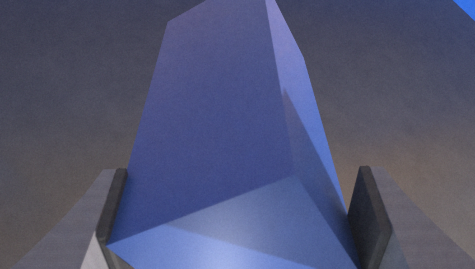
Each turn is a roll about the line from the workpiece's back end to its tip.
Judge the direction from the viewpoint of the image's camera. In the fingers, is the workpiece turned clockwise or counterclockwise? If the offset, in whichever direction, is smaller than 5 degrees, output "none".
counterclockwise
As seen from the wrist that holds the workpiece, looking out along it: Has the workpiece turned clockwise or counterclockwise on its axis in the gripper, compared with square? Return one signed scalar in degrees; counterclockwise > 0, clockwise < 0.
28
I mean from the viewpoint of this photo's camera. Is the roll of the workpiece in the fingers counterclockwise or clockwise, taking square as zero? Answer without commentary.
counterclockwise
